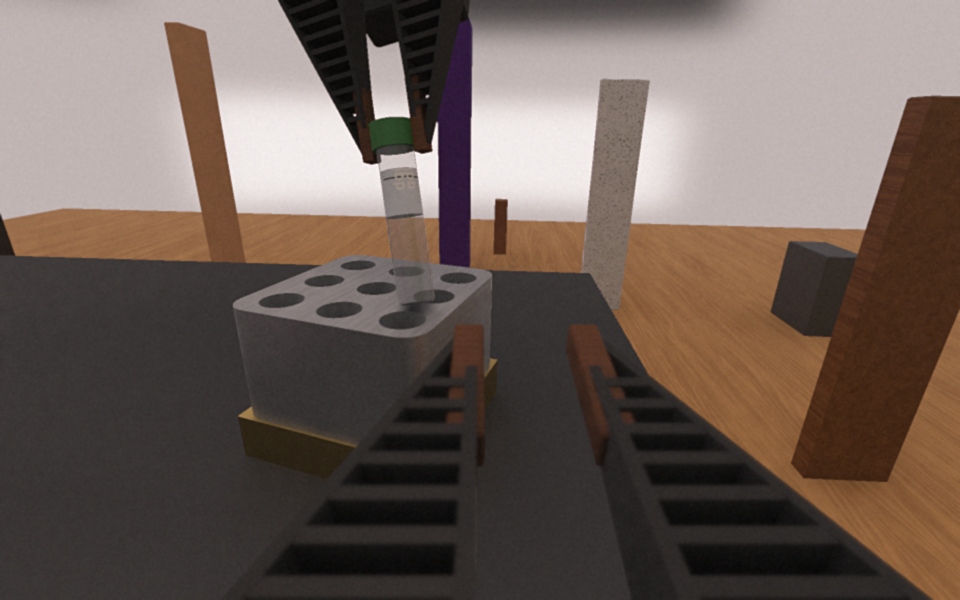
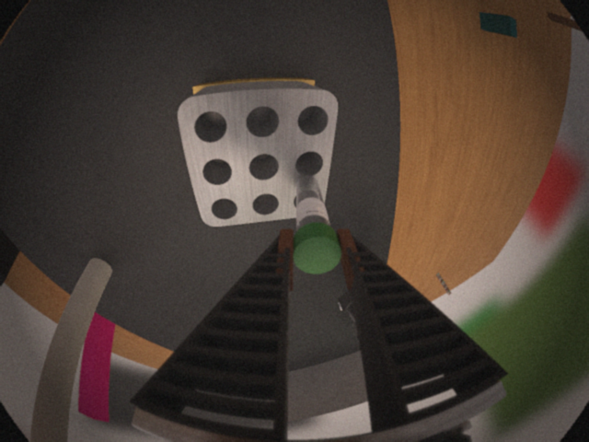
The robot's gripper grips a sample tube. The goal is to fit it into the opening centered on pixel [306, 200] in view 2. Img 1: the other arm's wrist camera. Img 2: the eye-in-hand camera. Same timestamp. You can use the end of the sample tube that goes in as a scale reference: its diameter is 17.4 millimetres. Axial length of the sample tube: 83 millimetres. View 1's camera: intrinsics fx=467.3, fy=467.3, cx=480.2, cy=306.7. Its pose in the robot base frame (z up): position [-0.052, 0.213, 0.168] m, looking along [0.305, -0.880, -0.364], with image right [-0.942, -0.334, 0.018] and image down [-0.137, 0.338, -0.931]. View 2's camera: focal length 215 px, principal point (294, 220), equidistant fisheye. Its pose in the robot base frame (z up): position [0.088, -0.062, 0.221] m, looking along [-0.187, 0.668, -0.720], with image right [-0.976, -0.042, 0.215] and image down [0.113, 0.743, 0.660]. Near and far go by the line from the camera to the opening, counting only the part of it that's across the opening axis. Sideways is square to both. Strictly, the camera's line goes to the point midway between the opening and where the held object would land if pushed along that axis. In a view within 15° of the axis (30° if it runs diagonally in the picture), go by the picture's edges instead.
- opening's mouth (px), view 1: (402, 319)
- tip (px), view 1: (416, 302)
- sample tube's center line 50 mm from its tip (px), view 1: (402, 196)
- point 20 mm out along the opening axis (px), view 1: (400, 277)
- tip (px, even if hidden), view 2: (307, 185)
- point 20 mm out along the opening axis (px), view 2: (312, 216)
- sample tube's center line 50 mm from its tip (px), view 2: (312, 218)
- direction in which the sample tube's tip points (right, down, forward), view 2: [0.00, -0.51, 0.86]
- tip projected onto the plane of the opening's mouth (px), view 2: (306, 184)
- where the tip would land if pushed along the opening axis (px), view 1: (417, 307)

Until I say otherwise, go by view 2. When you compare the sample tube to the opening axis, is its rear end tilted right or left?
left

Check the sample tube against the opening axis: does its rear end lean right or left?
left

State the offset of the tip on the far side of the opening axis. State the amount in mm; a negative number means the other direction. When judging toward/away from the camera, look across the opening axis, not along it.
-15.0

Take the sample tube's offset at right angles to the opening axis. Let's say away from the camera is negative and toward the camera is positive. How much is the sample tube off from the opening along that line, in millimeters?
+15.0 mm

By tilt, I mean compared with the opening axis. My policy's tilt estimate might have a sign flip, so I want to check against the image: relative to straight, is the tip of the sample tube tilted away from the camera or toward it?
The tip is tilted away from the camera.

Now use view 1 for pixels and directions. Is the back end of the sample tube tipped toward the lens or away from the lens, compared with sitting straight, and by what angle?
Away from the lens, 16°

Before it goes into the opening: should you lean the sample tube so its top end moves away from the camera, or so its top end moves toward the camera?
toward
